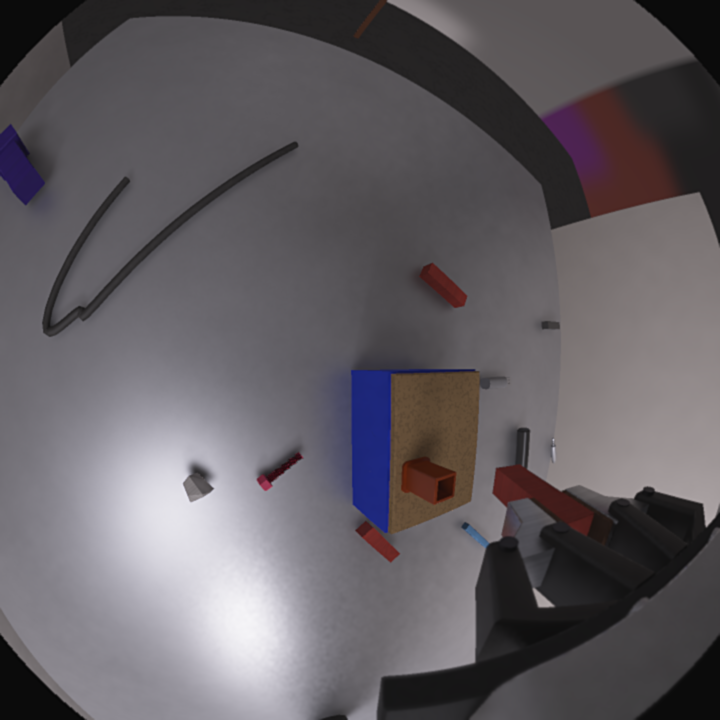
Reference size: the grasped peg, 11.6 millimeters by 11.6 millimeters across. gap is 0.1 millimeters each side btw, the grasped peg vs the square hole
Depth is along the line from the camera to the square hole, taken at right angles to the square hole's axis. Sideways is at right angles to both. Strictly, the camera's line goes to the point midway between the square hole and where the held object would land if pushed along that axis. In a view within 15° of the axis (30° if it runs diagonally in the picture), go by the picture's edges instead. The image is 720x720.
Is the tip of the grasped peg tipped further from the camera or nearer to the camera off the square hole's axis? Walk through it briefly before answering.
If it were straight, the grasped peg would be seen about 62° from end-on
It's seen about 38° from end-on
Its tail end leans 62 - 38 = 24° nearer to the camera, so its tip points further from the camera
Answer: Further

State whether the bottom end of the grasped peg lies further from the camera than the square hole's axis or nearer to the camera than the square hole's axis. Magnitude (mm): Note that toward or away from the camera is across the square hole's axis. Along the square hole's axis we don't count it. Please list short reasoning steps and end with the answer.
Tip at (505, 478), square hole at (445, 488)
Gap along the axis ≈ 35.7 mm
Pushed straight in, it lands at (446, 459)
Its miss has a component of 10.8 px nearer to the camera
Scale that way ≈ 1.23 px/mm
Offset = 10.8 / 1.23 = 8.8 mm
Answer: Nearer, 8.8 mm

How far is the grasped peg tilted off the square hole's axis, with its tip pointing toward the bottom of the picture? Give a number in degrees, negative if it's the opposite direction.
-14
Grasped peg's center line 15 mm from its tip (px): (523, 493)
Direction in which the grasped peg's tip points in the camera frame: [0.00, 0.00, 1.00]
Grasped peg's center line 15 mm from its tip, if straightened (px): (536, 487)
